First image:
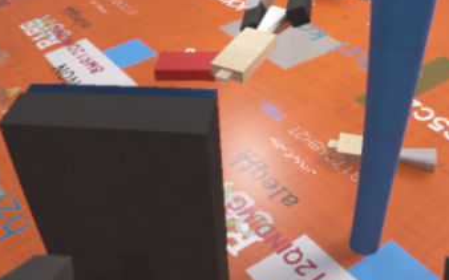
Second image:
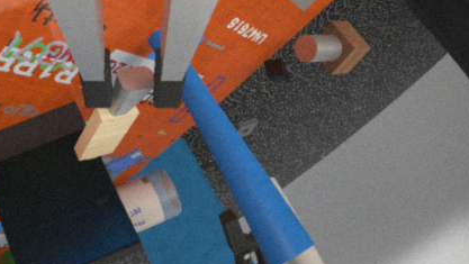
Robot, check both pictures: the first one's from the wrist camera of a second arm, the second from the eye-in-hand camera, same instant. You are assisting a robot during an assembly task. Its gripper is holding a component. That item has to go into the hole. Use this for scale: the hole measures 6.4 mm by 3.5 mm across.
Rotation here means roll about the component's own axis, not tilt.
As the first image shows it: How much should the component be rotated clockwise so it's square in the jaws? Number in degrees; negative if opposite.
-25
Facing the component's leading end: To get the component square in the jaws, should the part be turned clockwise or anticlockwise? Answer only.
anticlockwise
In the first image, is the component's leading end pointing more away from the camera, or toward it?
toward
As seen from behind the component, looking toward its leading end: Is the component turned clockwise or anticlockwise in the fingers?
anticlockwise
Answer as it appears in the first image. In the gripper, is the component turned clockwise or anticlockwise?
clockwise
